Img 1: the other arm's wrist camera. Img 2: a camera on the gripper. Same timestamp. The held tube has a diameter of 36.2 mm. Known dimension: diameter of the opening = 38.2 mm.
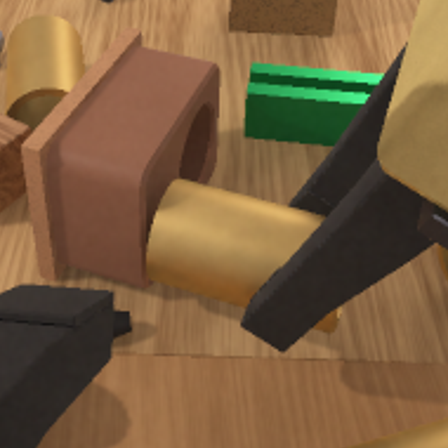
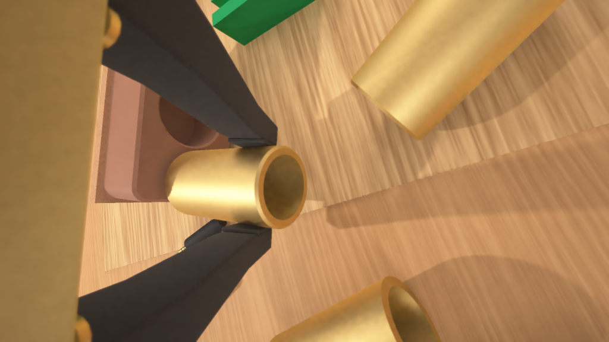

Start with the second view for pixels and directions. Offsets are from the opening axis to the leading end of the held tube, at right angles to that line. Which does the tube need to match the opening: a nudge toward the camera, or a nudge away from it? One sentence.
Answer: It needs a nudge away from the camera.
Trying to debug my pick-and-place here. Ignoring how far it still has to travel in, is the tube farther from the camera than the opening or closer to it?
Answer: Closer
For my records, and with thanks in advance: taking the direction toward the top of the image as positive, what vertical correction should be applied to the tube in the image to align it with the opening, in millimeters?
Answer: +39.4 mm
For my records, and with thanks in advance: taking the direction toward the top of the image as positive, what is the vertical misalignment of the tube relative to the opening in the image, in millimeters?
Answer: -39.4 mm
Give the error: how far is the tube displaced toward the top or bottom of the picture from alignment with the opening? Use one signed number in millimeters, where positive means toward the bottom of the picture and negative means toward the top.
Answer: +39.4 mm
